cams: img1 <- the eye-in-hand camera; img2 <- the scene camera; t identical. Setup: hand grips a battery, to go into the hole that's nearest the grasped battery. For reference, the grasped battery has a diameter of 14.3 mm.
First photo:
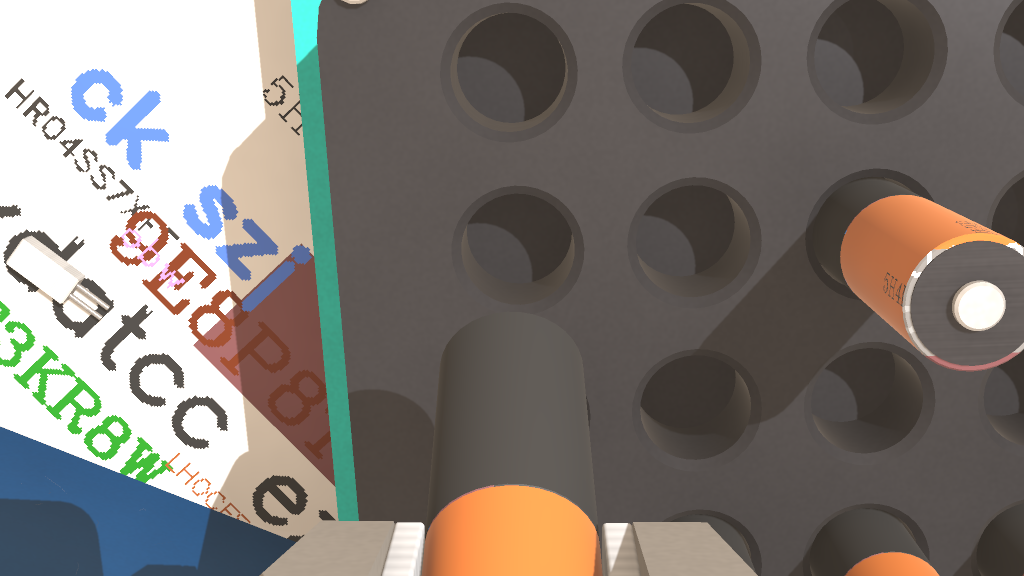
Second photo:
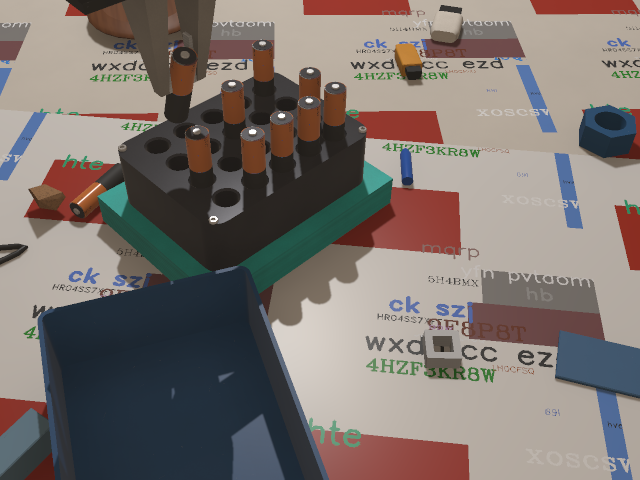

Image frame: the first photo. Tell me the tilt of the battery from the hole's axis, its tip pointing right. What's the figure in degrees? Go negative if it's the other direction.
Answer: -1
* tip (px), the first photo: (511, 369)
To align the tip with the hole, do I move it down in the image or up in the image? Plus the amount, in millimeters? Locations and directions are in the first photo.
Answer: up, 3.9 mm
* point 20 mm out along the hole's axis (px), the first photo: (514, 286)
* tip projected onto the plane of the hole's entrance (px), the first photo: (517, 280)
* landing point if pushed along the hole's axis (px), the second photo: (183, 164)
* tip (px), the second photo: (176, 114)
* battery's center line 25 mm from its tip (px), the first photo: (512, 550)
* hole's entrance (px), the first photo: (517, 251)
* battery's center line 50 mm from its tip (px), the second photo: (184, 55)
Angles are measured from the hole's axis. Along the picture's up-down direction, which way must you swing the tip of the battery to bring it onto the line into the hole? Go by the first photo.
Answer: Downward
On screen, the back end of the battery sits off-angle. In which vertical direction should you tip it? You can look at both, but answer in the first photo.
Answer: Up
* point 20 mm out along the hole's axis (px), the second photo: (175, 136)
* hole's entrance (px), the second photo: (179, 161)
